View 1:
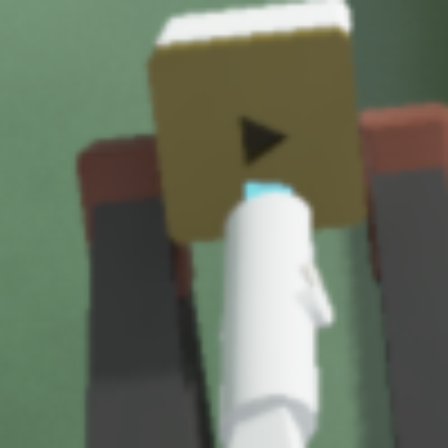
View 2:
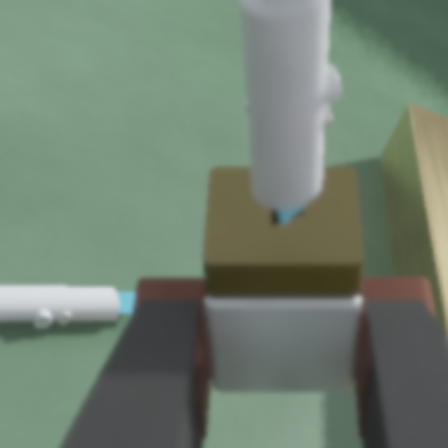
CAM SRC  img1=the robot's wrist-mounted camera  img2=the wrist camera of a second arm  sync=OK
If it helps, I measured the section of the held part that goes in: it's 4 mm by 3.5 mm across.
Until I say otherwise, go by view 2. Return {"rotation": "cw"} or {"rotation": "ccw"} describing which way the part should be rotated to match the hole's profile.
{"rotation": "cw"}
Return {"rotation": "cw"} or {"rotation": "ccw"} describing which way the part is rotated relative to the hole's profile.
{"rotation": "ccw"}
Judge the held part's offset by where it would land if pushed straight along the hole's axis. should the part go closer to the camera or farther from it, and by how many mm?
farther from the camera, 4.2 mm
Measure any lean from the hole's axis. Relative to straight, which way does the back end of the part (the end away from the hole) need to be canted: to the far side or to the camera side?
Far side
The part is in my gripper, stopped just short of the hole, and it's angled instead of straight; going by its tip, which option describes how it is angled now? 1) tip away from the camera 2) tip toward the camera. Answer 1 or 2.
1
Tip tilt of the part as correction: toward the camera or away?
As correction, the tip should be tilted 17.5° toward the camera.
